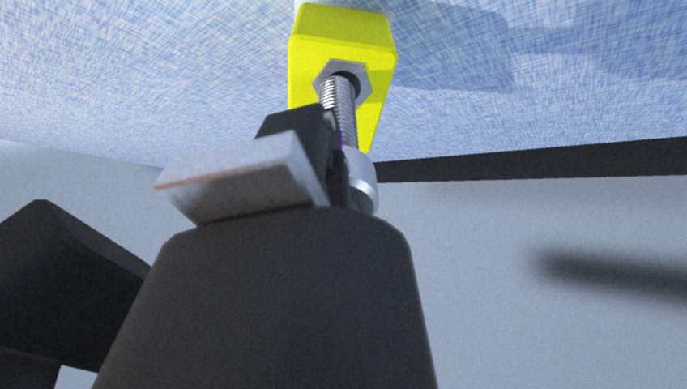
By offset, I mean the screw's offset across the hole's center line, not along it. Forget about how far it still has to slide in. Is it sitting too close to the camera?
No
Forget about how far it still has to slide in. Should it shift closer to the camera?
Yes
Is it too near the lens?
No
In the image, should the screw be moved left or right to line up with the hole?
Right
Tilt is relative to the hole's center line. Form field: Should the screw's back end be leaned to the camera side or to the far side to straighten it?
The back end should be leaned 3° to the far side.
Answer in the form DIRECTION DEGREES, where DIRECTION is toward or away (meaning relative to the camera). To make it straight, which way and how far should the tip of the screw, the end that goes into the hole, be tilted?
toward 3
